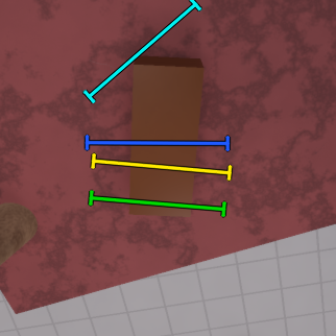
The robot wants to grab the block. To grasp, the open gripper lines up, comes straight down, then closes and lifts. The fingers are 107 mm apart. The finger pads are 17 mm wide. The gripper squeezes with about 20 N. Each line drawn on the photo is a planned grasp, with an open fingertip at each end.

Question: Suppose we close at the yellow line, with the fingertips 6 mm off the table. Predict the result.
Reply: It's held firmly, and lifts cleanly.
